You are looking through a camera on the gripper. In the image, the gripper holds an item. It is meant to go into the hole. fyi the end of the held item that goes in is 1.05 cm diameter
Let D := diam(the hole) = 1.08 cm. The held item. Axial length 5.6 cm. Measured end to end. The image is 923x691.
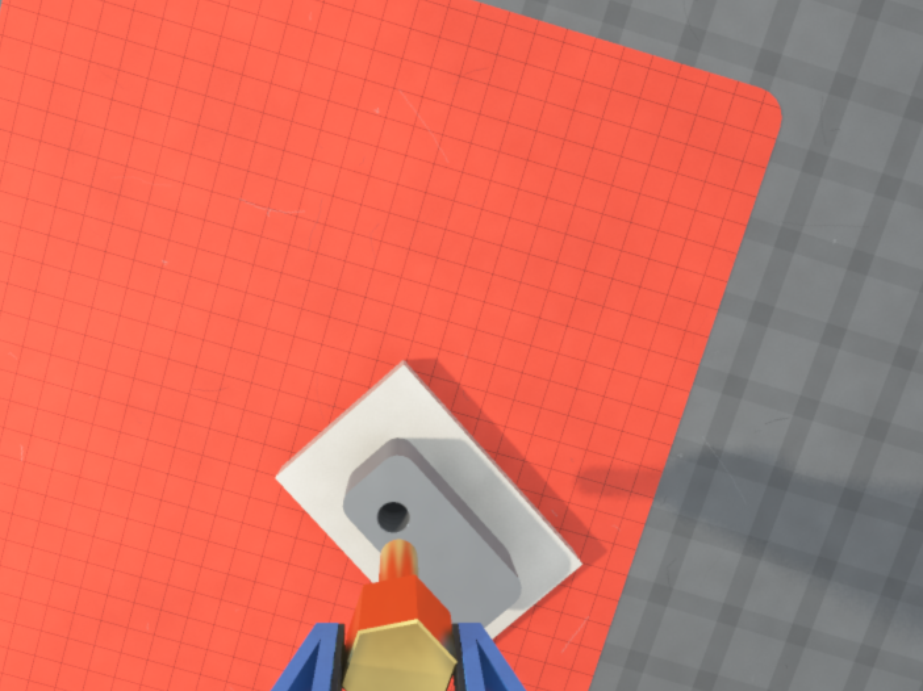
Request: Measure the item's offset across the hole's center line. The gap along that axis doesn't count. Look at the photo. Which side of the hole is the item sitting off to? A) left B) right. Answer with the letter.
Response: B
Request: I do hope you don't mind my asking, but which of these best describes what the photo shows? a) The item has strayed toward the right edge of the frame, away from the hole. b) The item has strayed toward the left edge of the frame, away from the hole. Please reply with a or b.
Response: a
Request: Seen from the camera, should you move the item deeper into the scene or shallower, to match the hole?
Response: Deeper
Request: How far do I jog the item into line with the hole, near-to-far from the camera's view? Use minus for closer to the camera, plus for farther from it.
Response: +4 mm
